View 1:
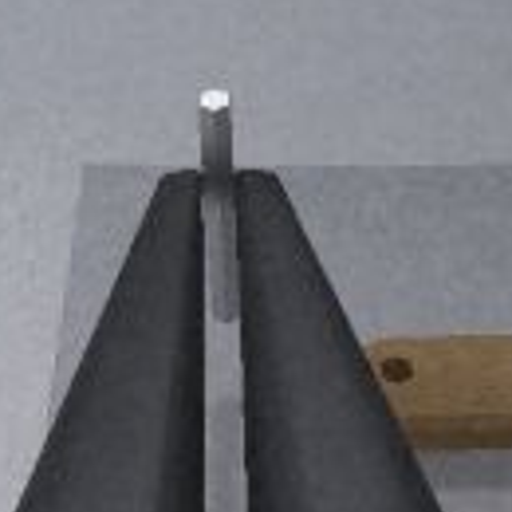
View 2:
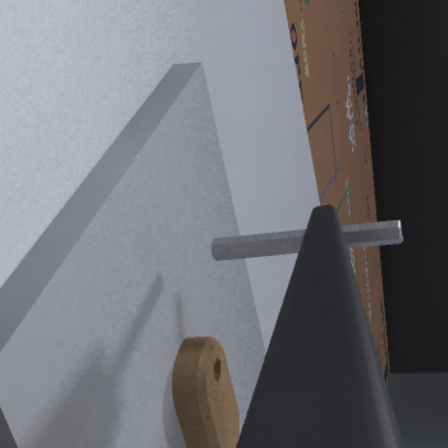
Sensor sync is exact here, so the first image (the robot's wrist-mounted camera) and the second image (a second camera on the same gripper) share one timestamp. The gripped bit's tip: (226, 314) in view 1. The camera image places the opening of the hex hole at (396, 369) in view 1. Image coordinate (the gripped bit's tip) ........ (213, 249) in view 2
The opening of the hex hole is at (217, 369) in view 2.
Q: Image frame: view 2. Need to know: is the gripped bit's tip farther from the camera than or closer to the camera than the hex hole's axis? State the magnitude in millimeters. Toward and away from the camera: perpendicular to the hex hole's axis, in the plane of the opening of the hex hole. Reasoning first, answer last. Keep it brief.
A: View 2: tip at (213, 249), hex hole at (217, 369)
View 1: tip at (226, 314), hex hole at (396, 369)
Let g be the gap along the axis, d the offset away from view 2's camera, and s the offset downward in view 2
s ≈ -29.4 mm
In view 2 it looks -1.7 mm out along the axis: 0.95 g + 0.31 d + 0.02 s = -1.7
In view 1 it looks 5.0 mm out along the axis: 0.62 g + 0.69 d - 0.36 s = 5.0
Solving: g = 2.1 mm, d = -10.0 mm
So: closer, 10.0 mm
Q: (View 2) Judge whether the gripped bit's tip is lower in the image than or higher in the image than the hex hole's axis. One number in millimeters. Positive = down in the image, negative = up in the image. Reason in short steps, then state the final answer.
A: Tip at (213, 249), hex hole at (217, 369)
Gap along the axis ≈ 2.2 mm
Pushed straight in, it lands at (205, 250)
Its miss has a component of 120.0 px up in the image
Scale that way ≈ 4.09 px/mm
Offset = 120.0 / 4.09 = 29.3 mm
So: -29.3
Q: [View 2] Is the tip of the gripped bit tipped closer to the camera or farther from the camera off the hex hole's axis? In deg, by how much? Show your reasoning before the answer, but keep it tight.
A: Tip at (213, 249)
30 mm back along its center line: (333, 238)
If it were straight, that would be at (333, 245)
The difference has a component of 0.5 px farther from the camera
At about 0.78 px/mm, that's 0.5 / 0.78 = 0.6 mm
Its tail end leans asin(0.6 / 30) = 1° that way, so its tip points closer to the camera
So: closer, 1 degree
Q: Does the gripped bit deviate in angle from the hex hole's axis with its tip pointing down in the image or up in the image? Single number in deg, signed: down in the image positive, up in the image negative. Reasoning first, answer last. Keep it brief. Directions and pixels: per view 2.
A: Tip at (213, 249)
30 mm back along its center line: (333, 238)
If it were straight, that would be at (333, 245)
The difference has a component of 7.7 px up in the image
At about 4.17 px/mm, that's 7.7 / 4.17 = 1.8 mm
Its tail end leans asin(1.8 / 30) = 3° that way, so its tip points down in the image
So: +3
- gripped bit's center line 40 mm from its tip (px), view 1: (216, 133)
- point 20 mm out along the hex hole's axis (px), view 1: (408, 291)
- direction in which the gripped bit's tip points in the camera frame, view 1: [0.05, 0.83, 0.55]
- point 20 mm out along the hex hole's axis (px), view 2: (294, 369)
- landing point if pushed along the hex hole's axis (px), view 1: (226, 322)
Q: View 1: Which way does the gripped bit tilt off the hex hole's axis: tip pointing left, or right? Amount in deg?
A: right, 2 degrees
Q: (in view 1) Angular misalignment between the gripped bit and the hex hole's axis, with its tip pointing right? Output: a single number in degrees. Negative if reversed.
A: +2
